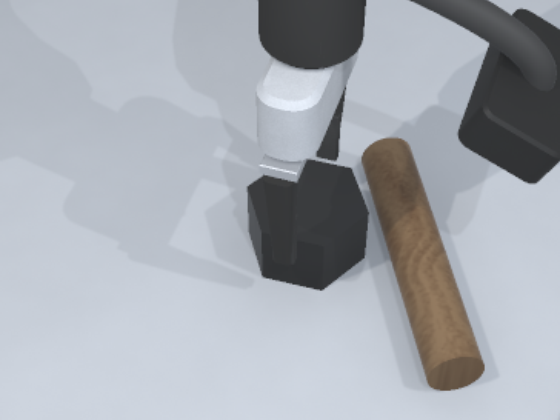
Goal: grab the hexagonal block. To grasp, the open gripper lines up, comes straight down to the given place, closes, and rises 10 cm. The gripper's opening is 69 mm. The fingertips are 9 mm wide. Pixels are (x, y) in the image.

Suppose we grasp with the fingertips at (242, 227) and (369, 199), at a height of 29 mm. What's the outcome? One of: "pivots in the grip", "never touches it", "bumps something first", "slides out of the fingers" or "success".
success
